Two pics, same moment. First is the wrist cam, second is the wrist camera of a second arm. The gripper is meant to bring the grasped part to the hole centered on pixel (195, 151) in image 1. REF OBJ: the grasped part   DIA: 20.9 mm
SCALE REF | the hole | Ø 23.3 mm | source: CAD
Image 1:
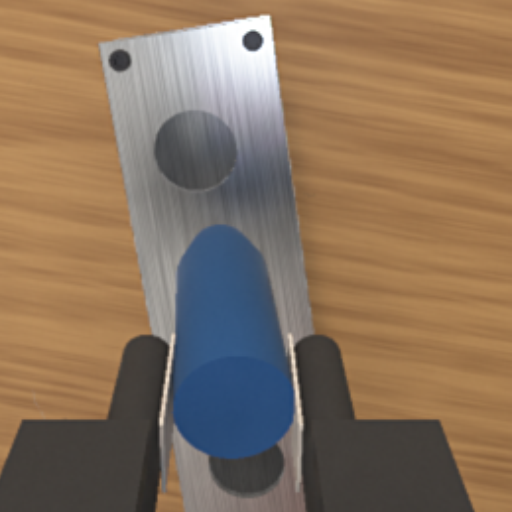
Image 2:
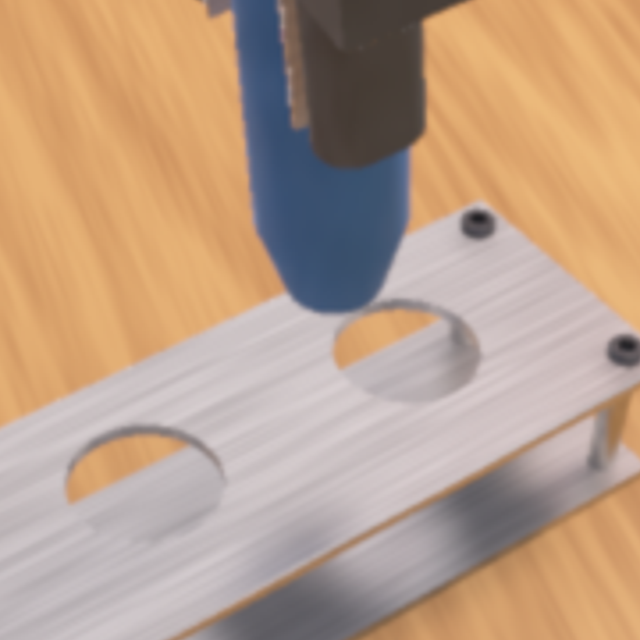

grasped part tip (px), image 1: [219, 251]
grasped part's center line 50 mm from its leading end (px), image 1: [232, 379]
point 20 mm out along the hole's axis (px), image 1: [187, 167]
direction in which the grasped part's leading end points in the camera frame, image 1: [-0.07, -0.34, 0.94]
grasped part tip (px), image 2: [334, 273]
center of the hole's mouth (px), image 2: [406, 349]
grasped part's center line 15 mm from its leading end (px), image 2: [330, 196]
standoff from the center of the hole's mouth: 28.9 mm
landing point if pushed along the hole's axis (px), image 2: [325, 423]
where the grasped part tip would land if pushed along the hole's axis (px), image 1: [226, 217]
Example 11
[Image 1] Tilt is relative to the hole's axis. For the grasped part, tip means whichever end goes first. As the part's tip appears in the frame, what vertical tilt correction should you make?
Tip tilted down
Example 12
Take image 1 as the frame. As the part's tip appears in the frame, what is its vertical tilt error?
Tip tilted up
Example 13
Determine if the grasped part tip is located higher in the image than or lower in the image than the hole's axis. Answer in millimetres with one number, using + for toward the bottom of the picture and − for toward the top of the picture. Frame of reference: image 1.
19.0
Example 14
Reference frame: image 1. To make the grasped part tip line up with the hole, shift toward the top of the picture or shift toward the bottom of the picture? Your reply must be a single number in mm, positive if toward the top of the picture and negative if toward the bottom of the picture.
19.0
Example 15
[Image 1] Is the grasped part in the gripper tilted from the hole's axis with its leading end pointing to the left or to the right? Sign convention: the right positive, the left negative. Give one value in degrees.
-6
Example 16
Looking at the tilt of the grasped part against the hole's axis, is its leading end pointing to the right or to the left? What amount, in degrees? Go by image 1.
left, 6°
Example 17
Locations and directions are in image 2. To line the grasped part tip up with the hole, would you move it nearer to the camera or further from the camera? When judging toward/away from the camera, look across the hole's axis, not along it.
further
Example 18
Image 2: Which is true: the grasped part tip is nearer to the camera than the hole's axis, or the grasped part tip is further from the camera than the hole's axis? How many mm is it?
nearer, 17.4 mm
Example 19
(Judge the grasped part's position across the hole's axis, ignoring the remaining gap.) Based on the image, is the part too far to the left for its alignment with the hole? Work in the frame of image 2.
Yes
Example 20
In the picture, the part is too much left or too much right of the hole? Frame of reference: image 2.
Too much left
